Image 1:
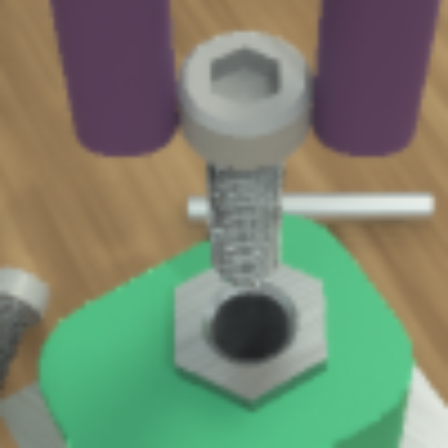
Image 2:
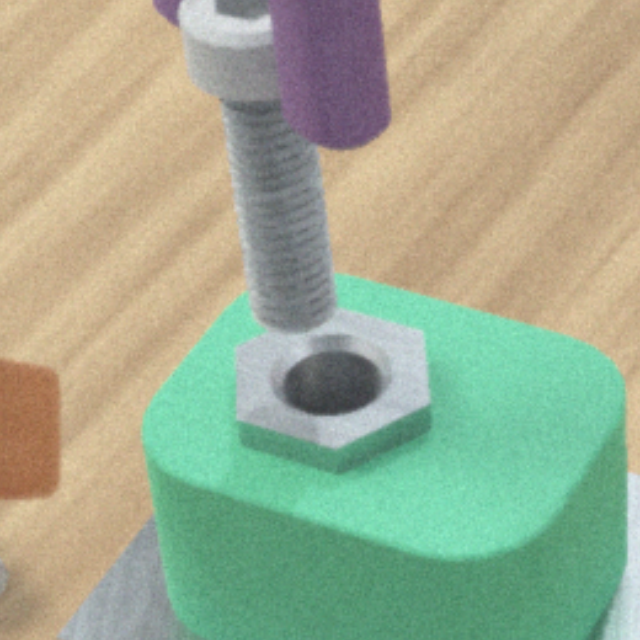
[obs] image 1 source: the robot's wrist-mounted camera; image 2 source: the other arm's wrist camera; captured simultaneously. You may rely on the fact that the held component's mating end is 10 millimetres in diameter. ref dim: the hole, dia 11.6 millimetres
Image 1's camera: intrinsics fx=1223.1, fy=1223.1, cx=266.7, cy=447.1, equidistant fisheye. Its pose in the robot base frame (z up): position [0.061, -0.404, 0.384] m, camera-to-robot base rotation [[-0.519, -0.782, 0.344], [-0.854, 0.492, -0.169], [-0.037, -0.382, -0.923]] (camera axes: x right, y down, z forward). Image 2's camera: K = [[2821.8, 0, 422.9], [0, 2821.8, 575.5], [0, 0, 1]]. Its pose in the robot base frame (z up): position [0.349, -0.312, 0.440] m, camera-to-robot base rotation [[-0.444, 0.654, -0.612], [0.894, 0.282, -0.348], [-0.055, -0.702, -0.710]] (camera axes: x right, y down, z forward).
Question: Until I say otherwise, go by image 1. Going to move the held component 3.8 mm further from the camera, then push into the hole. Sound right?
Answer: Not yet. That move goes the wrong way. Tilt the held component's top 3° to the left, pivoting on its lower end. Shift the held component 3.8 mm nearer to the camera. Then slide it straight in.
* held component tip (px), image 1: (244, 258)
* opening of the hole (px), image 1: (249, 321)
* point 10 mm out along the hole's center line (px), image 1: (246, 287)
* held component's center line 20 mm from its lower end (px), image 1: (245, 176)
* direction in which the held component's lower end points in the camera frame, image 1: [-0.02, 0.38, 0.93]
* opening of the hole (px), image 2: (331, 374)
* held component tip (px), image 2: (294, 309)
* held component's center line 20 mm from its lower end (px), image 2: (274, 160)
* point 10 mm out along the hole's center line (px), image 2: (324, 307)
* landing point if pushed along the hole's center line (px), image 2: (303, 387)
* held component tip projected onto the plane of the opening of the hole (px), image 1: (249, 299)

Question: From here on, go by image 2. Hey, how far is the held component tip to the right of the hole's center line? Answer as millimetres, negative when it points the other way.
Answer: -3.4

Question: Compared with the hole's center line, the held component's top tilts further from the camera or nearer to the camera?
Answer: further

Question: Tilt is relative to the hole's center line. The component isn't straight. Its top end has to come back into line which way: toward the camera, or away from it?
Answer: toward
